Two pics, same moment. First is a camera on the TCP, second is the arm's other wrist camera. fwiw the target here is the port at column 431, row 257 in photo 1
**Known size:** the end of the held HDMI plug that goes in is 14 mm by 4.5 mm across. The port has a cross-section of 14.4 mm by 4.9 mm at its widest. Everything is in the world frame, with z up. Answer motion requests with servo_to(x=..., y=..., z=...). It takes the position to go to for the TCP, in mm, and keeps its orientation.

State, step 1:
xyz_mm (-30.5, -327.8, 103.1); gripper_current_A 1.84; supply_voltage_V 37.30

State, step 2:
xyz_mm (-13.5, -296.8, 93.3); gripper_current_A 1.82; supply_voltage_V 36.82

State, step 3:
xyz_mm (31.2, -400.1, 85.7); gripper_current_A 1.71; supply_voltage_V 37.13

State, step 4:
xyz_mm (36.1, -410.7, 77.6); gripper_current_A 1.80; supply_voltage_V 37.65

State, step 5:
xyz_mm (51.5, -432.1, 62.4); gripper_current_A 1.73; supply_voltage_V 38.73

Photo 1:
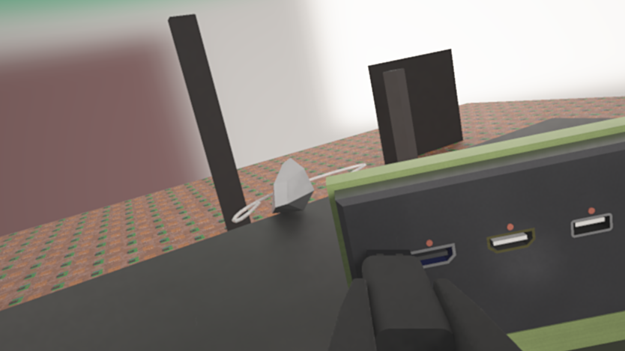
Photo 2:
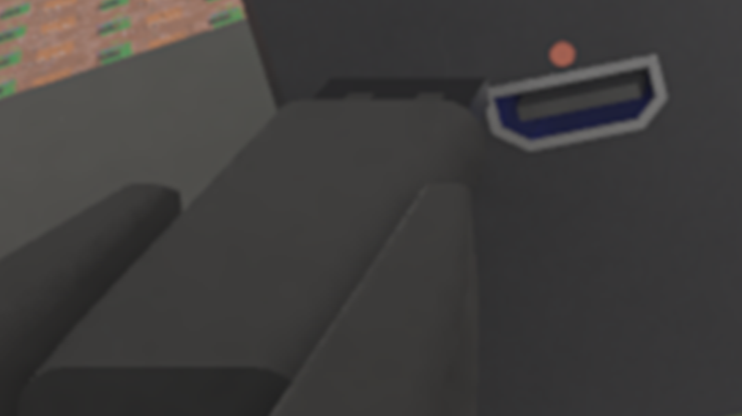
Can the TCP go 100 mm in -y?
servo_to(x=51.5, y=-532.1, z=62.4)
